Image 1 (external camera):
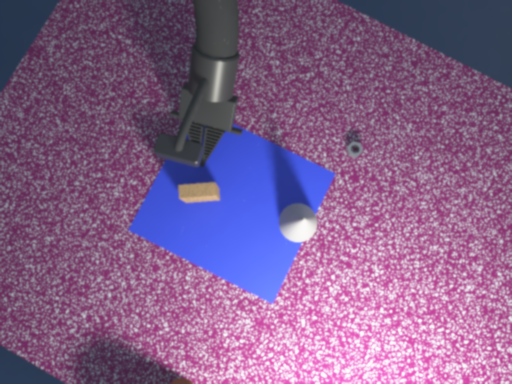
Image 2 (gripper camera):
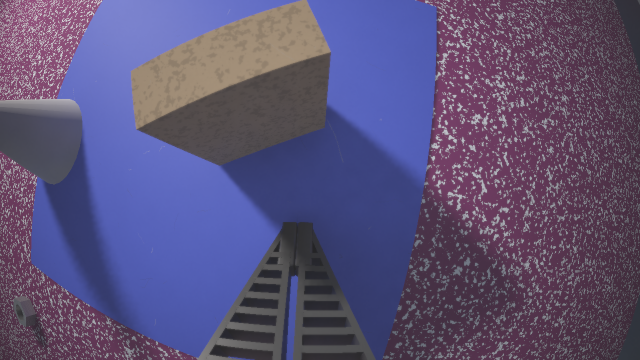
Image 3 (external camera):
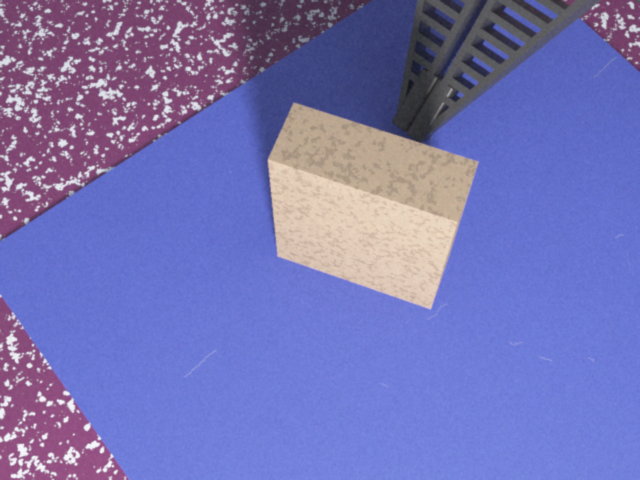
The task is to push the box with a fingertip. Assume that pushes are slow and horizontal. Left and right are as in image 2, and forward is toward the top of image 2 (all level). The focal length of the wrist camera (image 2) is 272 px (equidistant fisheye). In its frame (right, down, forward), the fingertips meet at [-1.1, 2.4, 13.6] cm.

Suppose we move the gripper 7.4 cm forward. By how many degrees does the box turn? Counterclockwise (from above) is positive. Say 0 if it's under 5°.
42

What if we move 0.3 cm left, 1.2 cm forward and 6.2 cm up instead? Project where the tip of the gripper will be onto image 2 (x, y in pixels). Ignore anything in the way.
[273, 204]

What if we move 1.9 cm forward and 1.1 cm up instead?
[296, 189]

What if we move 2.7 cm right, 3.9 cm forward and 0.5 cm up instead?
[351, 150]

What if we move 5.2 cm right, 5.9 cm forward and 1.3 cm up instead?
[401, 108]
